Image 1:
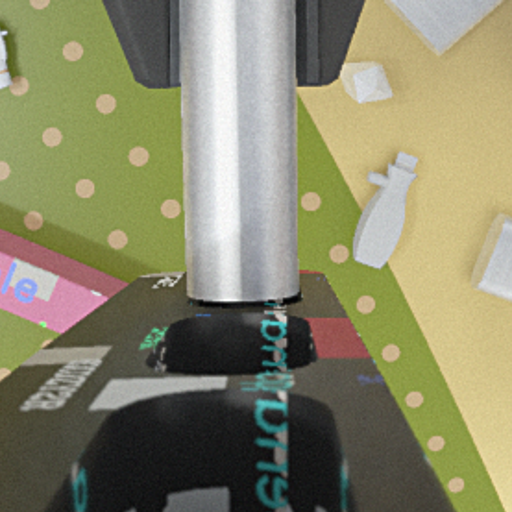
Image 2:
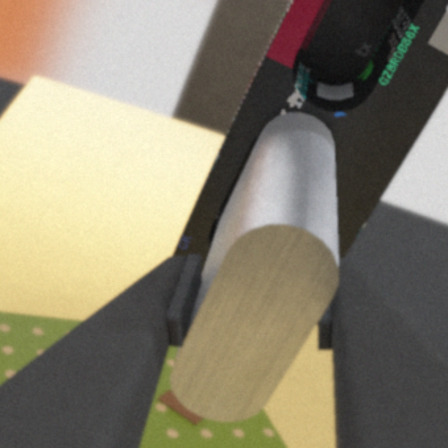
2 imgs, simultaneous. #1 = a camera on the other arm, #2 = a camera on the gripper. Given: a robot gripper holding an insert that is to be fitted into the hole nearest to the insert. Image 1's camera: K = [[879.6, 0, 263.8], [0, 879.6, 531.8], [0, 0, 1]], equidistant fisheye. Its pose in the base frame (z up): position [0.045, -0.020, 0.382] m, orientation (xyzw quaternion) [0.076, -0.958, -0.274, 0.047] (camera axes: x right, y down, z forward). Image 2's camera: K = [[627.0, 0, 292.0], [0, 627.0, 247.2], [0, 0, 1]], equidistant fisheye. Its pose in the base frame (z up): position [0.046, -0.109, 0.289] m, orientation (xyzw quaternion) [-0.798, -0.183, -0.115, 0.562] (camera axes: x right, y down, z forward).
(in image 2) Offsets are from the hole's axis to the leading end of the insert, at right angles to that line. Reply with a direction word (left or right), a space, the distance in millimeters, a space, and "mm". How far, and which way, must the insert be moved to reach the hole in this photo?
left 1.2 mm

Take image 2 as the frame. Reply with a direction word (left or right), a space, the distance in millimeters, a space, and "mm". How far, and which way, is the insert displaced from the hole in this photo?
right 1.2 mm
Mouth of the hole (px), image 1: (246,291)
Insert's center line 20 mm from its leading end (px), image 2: (265,238)
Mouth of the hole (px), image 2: (266,202)

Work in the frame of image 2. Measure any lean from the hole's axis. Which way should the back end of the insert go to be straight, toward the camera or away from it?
Away from the camera, by 2°.
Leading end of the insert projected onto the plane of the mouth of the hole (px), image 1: (244,294)
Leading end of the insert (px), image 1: (244,281)

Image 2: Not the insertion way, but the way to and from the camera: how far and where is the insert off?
3.5 mm too close to the camera

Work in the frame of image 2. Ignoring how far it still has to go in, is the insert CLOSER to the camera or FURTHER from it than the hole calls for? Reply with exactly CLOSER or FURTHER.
CLOSER
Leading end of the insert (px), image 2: (273,193)

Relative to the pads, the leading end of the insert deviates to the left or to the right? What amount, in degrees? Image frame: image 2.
1° right
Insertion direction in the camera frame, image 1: [0.02, 0.92, 0.38]
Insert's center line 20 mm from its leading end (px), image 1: (241,150)

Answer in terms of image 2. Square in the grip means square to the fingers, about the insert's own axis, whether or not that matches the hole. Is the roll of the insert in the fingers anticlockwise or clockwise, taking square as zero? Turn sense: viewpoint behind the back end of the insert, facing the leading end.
Clockwise
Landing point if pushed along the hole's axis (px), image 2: (274,189)
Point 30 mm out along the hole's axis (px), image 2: (248,280)
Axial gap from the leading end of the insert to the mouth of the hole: 2.0 mm
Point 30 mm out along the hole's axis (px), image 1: (243,100)
